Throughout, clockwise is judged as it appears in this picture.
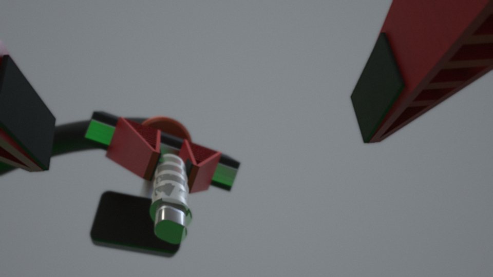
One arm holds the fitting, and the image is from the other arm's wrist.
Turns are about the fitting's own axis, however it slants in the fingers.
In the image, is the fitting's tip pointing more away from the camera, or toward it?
toward

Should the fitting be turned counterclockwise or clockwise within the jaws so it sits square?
counterclockwise
